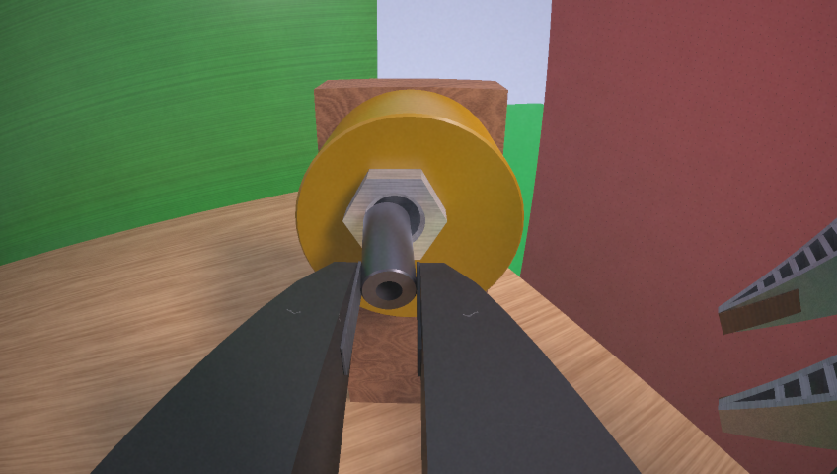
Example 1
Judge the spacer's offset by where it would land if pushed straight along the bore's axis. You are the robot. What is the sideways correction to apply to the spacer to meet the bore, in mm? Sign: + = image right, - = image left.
+2.4 mm
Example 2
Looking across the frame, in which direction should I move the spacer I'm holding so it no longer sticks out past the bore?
To the right.
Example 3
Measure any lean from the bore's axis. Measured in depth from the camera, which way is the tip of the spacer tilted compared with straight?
Toward the camera
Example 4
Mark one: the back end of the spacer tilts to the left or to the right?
right
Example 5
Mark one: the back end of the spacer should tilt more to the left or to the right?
left
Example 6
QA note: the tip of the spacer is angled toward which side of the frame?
Left
